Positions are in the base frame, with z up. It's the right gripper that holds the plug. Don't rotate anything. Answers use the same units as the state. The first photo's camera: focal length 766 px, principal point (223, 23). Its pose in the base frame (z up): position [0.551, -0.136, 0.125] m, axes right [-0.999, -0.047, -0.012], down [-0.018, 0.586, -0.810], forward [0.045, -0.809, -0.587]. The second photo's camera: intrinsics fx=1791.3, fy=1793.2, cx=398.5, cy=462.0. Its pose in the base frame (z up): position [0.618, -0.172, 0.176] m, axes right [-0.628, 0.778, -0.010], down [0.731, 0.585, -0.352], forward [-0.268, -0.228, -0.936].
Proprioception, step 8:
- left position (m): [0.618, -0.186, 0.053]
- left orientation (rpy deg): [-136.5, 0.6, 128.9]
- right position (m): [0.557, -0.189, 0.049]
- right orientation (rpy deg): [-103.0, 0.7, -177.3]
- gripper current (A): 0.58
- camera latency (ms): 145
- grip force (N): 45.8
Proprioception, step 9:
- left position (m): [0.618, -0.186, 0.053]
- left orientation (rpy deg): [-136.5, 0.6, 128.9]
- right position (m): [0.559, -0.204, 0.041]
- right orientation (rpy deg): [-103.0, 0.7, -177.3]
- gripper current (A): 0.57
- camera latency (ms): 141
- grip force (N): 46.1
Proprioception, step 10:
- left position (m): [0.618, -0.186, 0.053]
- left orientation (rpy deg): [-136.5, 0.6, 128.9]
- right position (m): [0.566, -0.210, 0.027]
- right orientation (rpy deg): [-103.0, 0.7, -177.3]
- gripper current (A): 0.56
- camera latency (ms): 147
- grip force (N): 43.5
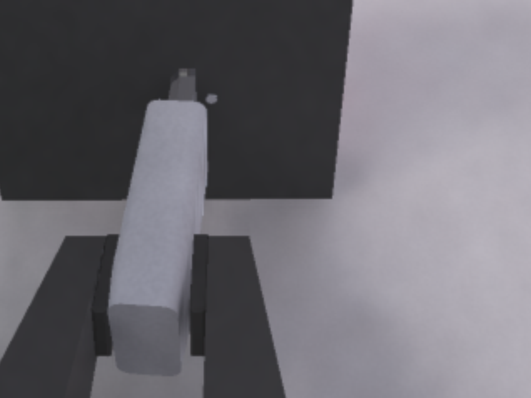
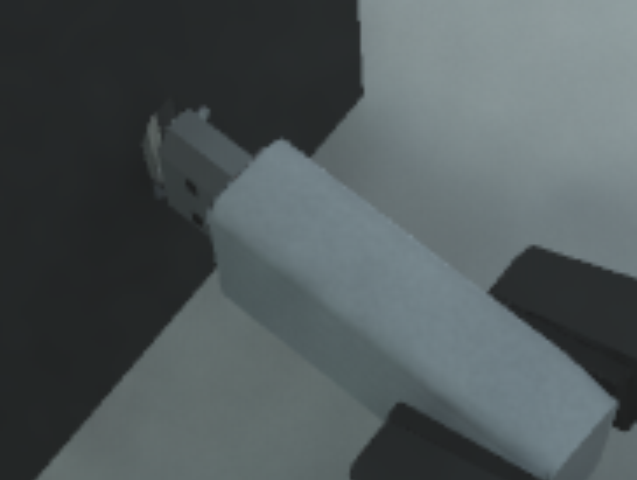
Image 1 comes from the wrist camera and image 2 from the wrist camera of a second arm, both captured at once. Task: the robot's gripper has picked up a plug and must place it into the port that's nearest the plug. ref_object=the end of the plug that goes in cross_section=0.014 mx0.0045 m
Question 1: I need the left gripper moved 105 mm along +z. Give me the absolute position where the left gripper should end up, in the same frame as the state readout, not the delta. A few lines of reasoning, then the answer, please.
Now at [0.618, -0.186, 0.053]
Move by [0.000, 0.000, 0.105]
x: 0.618 + 0.000 = 0.618
y: -0.186 + 0.000 = -0.186
z: 0.053 + 0.105 = 0.158
So: [0.618, -0.186, 0.158]
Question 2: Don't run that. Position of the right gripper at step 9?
[0.559, -0.204, 0.041]
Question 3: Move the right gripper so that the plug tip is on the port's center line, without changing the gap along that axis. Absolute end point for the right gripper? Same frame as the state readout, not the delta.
[0.566, -0.210, 0.027]
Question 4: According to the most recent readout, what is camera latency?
147 ms
